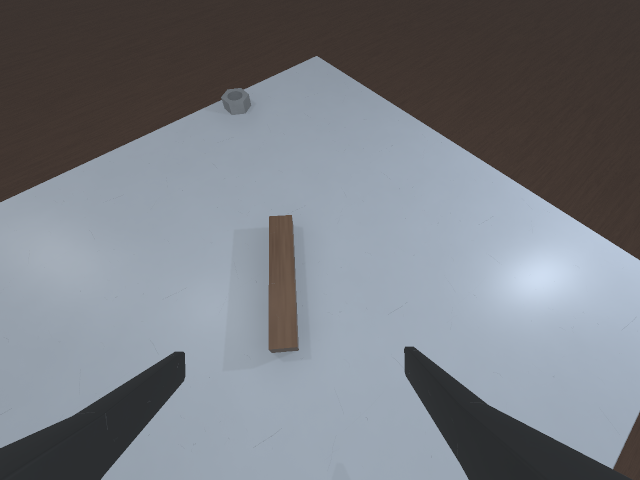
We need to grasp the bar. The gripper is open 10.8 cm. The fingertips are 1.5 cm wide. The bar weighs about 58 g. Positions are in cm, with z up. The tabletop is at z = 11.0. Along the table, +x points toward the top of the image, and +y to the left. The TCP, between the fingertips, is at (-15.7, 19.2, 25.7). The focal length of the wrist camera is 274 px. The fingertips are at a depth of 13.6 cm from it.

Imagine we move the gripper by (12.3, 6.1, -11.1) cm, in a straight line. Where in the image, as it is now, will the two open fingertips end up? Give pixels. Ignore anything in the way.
(199, 247) and (301, 245)

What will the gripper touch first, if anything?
Nothing

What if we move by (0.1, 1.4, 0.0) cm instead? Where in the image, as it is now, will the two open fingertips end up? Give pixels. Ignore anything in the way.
(156, 362) and (375, 357)

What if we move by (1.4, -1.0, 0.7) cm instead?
(207, 332) and (424, 328)

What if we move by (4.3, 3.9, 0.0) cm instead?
(134, 281) and (325, 278)

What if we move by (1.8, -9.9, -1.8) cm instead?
(375, 335) and (557, 331)

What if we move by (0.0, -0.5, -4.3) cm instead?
(221, 371) and (393, 367)

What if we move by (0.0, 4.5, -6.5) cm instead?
(158, 373) and (314, 369)
